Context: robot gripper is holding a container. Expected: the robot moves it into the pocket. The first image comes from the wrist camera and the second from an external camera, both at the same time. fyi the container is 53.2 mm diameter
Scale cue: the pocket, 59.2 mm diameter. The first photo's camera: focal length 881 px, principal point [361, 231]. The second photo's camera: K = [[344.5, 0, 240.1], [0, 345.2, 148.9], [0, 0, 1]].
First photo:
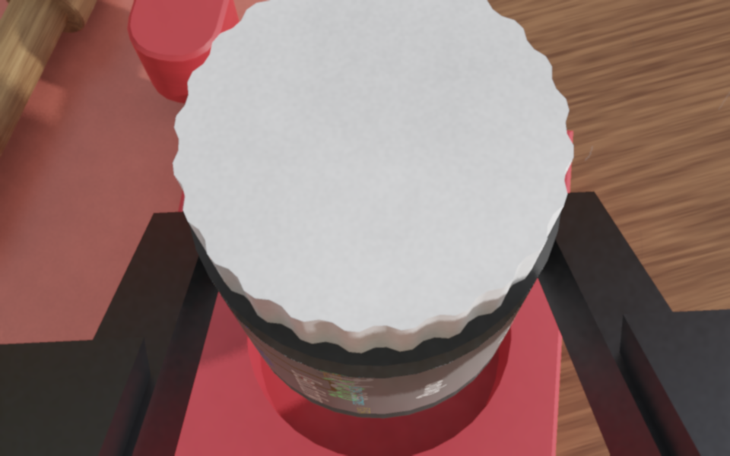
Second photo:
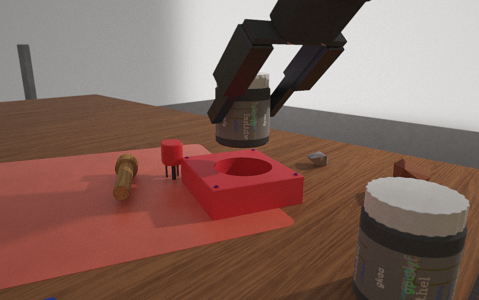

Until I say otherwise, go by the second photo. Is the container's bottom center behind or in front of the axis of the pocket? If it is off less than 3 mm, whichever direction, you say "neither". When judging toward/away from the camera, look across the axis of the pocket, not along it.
neither

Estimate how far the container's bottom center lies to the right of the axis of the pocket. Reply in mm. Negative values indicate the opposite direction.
-1.3

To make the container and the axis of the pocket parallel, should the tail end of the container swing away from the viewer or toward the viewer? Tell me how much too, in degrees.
0 deg

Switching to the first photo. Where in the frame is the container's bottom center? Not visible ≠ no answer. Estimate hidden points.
[376, 283]

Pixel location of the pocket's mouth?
[378, 323]

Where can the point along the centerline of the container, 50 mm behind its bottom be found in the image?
[373, 186]

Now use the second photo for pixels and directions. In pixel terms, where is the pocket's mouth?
[243, 166]

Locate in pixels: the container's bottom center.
[242, 141]

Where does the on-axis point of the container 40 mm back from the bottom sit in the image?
[242, 101]

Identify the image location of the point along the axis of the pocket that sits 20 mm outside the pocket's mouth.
[243, 146]

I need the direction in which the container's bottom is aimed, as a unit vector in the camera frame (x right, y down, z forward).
[-0.01, 0.96, 0.27]

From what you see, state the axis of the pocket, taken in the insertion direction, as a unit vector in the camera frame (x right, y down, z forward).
[-0.01, 0.96, 0.27]

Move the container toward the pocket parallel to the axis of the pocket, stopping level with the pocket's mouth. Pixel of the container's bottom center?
[241, 165]

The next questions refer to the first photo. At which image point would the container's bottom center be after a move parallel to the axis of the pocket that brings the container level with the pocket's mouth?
[377, 314]
